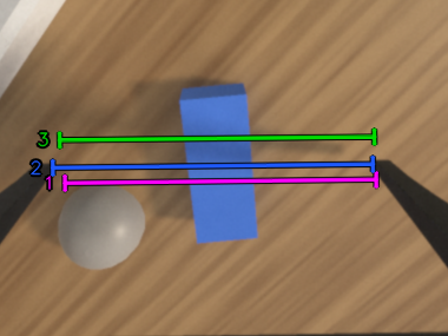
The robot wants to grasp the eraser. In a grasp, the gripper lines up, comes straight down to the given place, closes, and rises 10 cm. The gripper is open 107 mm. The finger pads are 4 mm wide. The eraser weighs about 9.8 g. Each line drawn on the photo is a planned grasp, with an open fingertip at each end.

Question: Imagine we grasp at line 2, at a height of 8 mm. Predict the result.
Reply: It's held firmly, and lifts cleanly.
